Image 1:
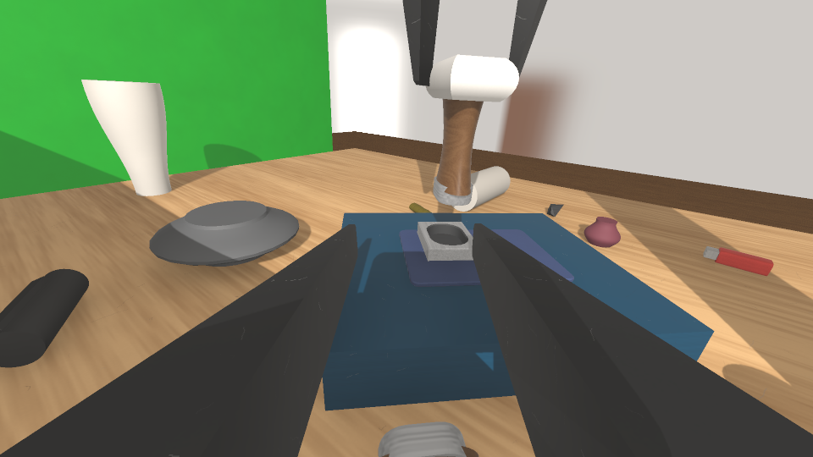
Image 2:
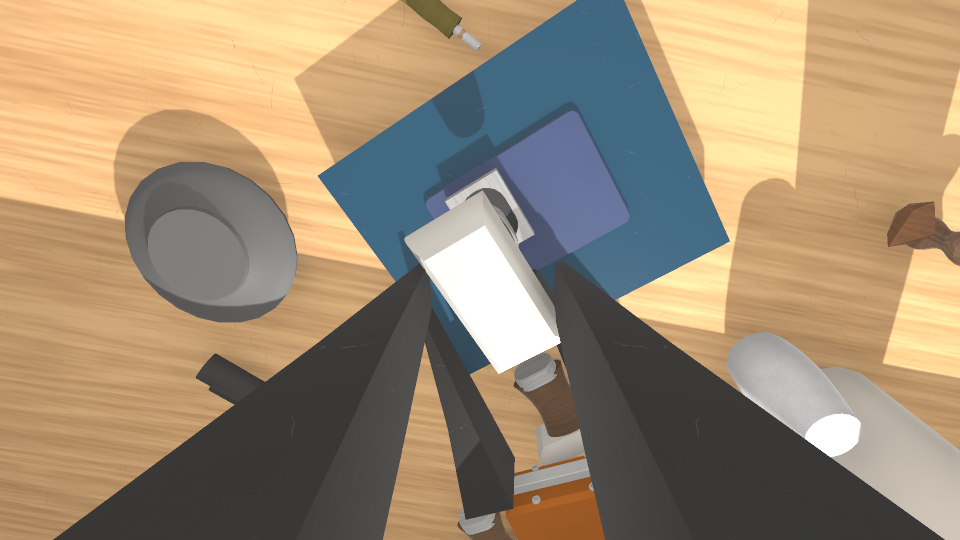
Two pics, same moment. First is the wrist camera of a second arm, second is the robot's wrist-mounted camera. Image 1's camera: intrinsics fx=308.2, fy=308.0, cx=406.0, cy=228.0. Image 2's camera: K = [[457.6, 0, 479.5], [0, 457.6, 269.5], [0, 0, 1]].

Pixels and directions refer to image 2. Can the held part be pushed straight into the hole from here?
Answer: Yes. It's lined up and straight, so slide it straight in.
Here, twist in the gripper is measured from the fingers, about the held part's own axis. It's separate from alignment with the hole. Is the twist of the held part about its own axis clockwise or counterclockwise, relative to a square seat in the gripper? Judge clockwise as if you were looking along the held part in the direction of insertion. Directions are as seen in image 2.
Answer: Counterclockwise
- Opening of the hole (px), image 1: (446, 233)
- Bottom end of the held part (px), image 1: (451, 198)
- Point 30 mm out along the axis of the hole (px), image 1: (452, 185)
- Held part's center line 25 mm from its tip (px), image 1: (456, 153)
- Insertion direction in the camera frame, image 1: [-0.05, 0.91, 0.40]
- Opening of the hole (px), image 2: (490, 218)
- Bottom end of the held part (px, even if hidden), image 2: (491, 233)
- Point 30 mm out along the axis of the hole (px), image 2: (490, 236)
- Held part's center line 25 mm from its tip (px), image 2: (491, 251)
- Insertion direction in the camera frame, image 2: [0.02, -0.37, 0.93]
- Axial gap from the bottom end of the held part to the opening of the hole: 22.8 mm
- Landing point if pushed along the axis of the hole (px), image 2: (491, 219)
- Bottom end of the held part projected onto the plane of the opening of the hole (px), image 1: (447, 234)
